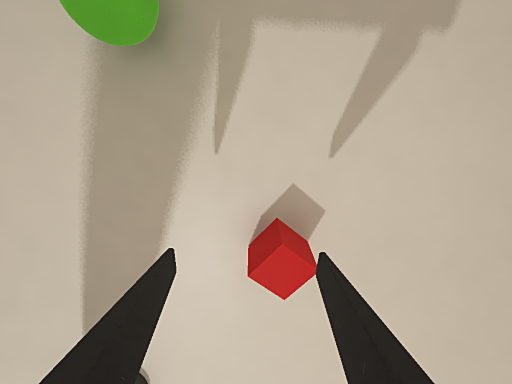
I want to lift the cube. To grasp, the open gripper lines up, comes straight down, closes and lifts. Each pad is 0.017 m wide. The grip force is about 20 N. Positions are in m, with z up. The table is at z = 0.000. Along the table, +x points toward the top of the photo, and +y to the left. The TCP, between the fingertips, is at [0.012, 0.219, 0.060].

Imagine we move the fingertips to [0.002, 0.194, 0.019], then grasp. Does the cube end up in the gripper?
No

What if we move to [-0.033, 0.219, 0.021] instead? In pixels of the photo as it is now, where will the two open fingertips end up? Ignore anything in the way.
[199, 272] and [297, 274]

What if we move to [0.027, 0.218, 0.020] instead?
[193, 202] and [305, 205]

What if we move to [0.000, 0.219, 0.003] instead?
[200, 224] and [296, 226]
